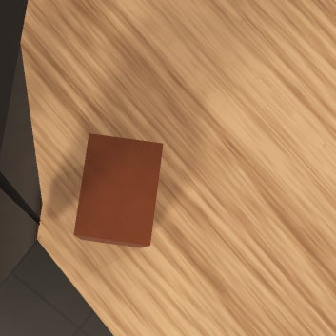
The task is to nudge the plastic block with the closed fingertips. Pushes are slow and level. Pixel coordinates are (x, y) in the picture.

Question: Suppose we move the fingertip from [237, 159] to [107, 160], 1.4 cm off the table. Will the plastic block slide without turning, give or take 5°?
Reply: No.
